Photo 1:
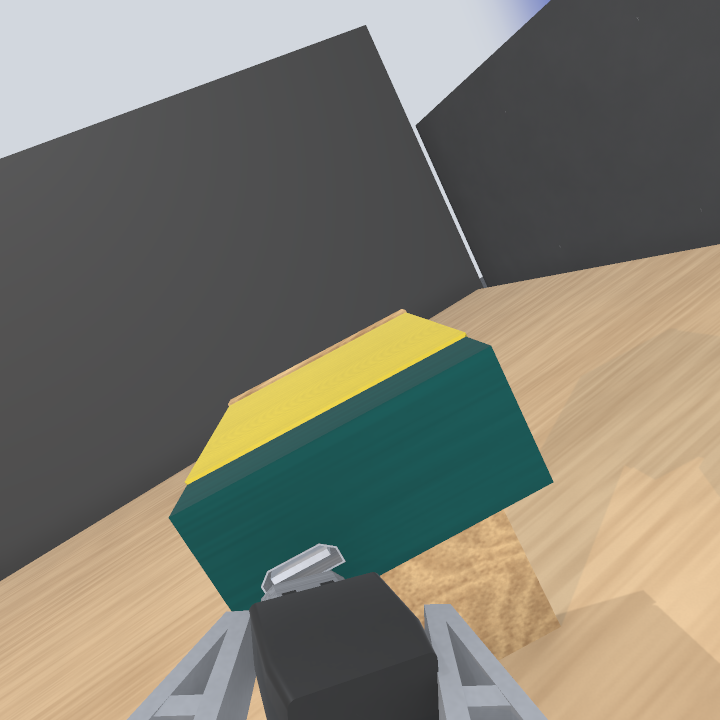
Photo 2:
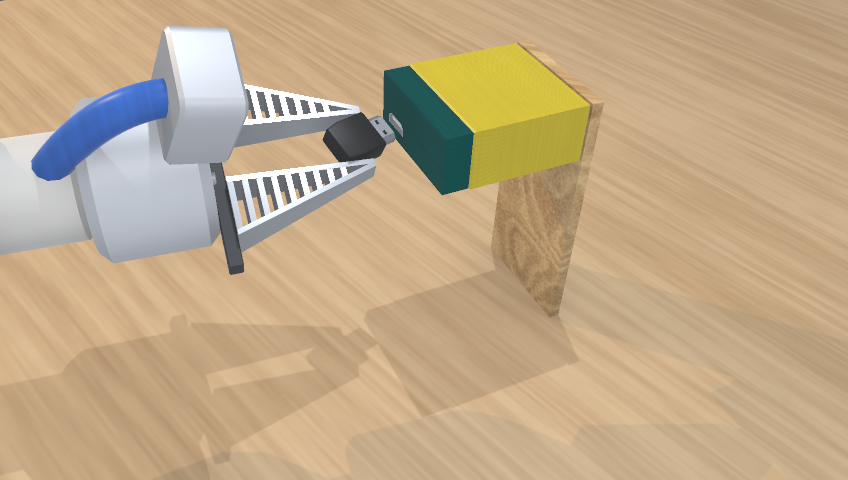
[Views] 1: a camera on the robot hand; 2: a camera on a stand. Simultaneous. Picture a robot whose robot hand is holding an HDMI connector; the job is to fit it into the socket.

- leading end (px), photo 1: [303, 590]
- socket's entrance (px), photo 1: [300, 569]
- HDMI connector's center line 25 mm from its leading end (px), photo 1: [356, 689]
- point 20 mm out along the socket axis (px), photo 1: [299, 659]
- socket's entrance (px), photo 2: [395, 123]
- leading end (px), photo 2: [386, 127]
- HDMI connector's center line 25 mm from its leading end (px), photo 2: [343, 146]
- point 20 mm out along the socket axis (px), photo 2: [355, 132]
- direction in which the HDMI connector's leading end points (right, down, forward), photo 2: [0.73, -0.40, 0.56]
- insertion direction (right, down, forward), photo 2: [0.89, -0.25, 0.37]
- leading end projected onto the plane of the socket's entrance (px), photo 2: [396, 125]
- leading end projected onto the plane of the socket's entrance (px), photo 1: [303, 572]
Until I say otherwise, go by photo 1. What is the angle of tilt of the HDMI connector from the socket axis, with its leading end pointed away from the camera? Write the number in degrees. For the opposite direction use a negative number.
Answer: +9
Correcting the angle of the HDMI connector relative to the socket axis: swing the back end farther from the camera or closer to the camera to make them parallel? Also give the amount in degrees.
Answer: farther, 9°
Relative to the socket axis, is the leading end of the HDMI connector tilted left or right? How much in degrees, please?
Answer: left, 14°
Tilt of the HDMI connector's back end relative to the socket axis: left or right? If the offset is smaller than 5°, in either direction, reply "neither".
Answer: right
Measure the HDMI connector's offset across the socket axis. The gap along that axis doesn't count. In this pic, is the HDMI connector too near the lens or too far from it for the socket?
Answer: Too far
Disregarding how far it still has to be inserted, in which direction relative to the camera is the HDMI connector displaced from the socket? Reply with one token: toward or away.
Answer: away
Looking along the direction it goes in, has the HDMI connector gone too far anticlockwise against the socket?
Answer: No
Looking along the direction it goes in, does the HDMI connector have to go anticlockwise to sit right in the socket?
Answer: Yes
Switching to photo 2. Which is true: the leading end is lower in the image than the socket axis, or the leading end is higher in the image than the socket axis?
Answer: lower
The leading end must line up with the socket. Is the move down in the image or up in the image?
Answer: up
